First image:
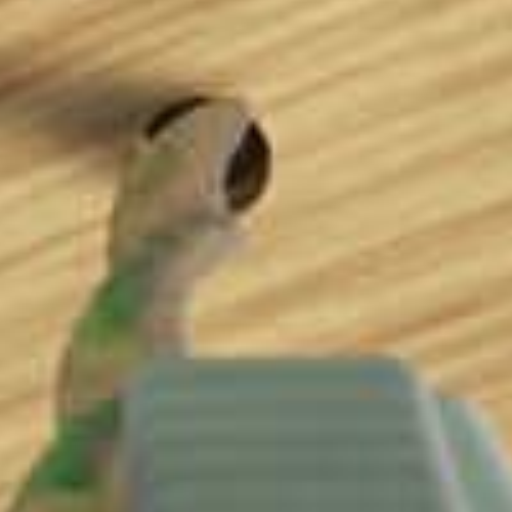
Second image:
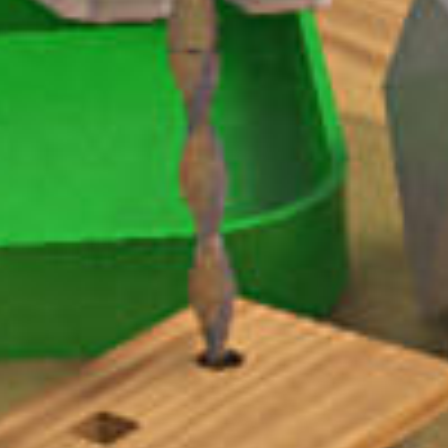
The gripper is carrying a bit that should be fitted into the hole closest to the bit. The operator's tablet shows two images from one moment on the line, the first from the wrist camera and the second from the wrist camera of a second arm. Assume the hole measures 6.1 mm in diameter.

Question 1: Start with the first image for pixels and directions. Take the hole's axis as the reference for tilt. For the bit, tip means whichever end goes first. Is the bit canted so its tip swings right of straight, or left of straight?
Right
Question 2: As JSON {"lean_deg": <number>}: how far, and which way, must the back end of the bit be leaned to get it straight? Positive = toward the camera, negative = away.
{"lean_deg": 2}
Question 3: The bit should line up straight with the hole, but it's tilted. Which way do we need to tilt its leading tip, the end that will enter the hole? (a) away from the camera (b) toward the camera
a
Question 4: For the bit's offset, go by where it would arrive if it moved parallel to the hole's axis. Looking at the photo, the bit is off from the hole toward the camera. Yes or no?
Yes
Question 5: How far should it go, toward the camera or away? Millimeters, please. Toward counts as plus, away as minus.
-1 mm
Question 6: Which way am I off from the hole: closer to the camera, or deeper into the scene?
Closer to the camera.
